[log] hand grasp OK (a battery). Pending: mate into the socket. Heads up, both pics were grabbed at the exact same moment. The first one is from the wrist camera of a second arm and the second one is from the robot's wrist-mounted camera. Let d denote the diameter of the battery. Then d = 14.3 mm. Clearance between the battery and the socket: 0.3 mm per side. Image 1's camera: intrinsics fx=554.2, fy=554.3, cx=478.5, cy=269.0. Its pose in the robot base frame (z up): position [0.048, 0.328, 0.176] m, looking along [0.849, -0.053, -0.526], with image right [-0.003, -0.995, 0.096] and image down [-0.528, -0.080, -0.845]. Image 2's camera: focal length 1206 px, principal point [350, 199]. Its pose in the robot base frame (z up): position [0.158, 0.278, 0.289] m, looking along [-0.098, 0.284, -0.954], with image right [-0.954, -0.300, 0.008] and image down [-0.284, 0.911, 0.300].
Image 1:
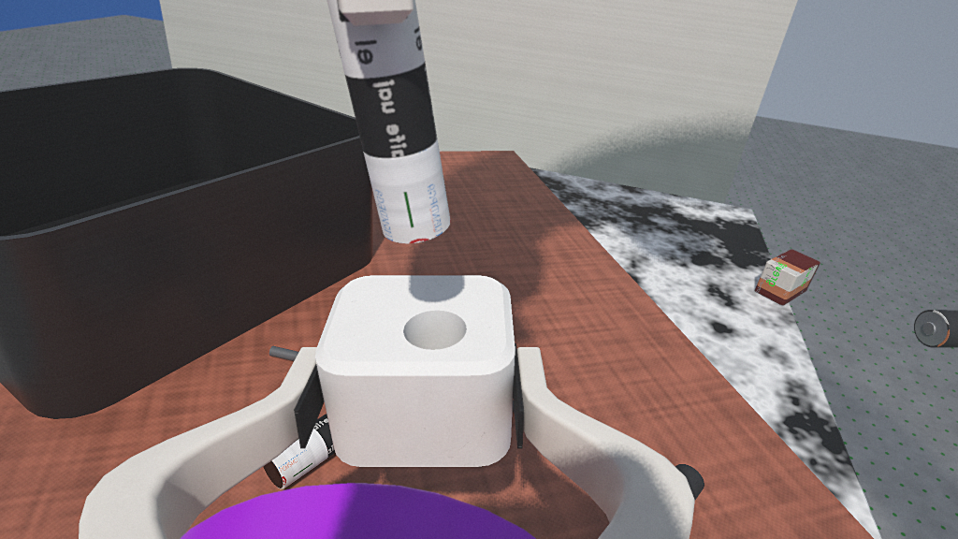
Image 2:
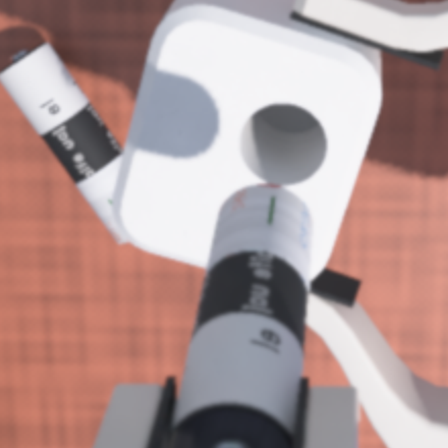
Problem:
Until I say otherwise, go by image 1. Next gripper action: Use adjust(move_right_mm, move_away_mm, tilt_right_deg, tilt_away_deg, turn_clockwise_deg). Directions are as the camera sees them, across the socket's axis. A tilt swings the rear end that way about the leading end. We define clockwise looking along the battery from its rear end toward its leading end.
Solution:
adjust(2.6, -0.4, 7, 1, 0)
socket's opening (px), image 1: [435, 329]
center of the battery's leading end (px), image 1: [416, 226]
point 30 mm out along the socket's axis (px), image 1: [429, 214]
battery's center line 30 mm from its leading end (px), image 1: [387, 82]
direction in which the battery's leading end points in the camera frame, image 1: [0.11, 0.82, 0.56]
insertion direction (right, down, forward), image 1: [0.00, 0.85, 0.53]
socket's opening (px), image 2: [283, 144]
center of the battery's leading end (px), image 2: [265, 224]
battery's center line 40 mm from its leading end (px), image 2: [240, 397]
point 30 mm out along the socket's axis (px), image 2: [269, 216]
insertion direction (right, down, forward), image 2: [0.01, -0.39, 0.92]
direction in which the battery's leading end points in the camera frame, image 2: [0.01, -0.49, 0.87]
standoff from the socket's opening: 27.1 mm
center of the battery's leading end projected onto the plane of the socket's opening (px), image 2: [278, 158]
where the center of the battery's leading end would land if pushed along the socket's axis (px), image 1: [423, 328]
